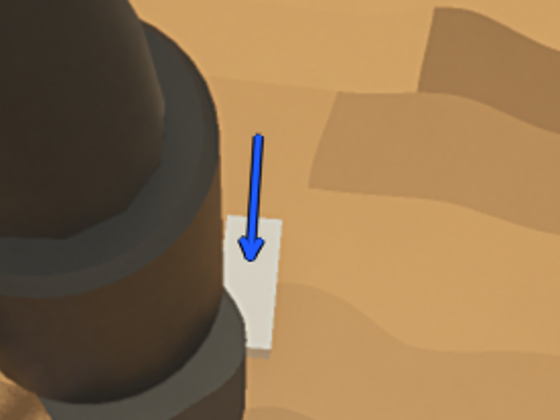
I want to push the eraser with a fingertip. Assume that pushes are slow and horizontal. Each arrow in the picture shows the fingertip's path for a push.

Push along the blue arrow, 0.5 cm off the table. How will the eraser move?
It slides along with almost no turn.
